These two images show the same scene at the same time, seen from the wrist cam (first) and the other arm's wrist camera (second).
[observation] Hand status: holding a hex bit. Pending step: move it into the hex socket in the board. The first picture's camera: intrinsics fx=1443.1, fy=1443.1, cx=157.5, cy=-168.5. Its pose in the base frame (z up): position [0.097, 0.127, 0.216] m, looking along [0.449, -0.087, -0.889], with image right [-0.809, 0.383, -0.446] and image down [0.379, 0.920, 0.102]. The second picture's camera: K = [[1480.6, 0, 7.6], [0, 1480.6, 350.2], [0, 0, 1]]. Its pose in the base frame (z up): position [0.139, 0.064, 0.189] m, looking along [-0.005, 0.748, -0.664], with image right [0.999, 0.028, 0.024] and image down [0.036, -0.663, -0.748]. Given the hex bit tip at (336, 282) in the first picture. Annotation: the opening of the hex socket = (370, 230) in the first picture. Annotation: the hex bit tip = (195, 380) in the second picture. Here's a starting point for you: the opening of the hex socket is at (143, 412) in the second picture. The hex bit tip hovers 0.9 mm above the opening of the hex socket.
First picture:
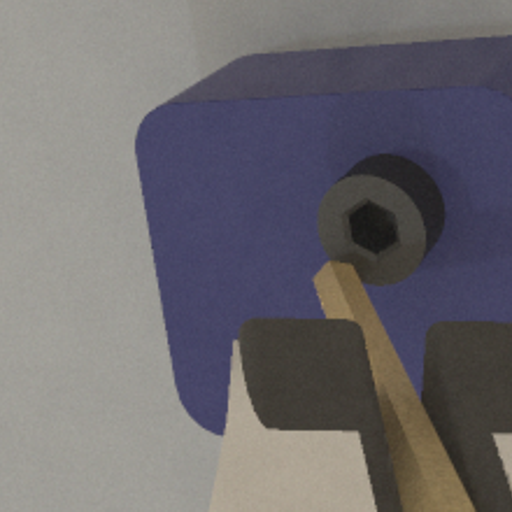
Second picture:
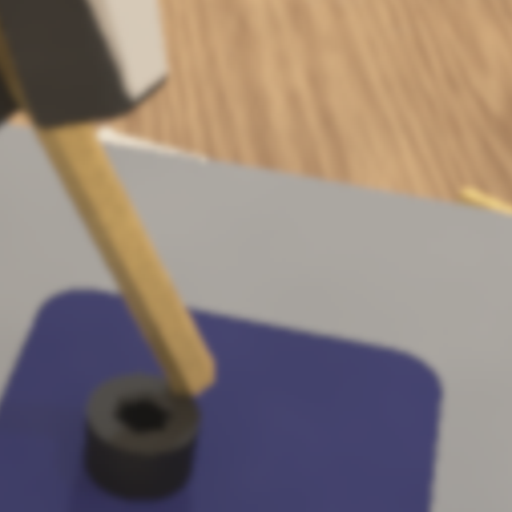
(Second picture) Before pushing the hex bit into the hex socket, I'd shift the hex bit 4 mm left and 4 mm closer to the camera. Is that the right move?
No. Tilt the hex bit's tail end 27.5 deg right, pivoting on its tip. Turn it 10.2 deg clockwise, as seen from its tail end. Then make that move, and guide it straight in.
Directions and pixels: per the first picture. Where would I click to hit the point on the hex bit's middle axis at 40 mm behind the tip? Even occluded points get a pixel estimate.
(417, 469)
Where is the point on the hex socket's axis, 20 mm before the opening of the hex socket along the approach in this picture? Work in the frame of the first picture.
(283, 326)
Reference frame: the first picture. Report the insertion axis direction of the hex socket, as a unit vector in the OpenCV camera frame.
[0.45, -0.10, 0.89]
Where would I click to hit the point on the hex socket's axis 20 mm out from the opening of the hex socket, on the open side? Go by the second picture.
(166, 220)
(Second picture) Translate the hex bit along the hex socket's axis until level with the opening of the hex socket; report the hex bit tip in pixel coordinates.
(194, 388)
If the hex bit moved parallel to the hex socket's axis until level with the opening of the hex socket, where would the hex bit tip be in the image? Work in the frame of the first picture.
(339, 278)
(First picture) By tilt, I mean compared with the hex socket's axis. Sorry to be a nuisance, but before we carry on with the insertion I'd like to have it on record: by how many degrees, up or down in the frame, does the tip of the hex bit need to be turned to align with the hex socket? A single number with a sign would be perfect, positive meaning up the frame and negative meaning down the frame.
+9.0°
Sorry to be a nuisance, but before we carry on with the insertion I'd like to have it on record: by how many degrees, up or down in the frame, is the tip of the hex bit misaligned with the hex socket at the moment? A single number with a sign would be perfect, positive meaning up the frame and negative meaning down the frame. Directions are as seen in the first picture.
-9.0°
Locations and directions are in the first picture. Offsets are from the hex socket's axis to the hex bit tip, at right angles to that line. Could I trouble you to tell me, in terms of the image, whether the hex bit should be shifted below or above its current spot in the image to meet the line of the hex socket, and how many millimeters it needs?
Above, 5 mm
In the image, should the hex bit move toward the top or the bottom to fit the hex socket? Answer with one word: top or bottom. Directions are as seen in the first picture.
top
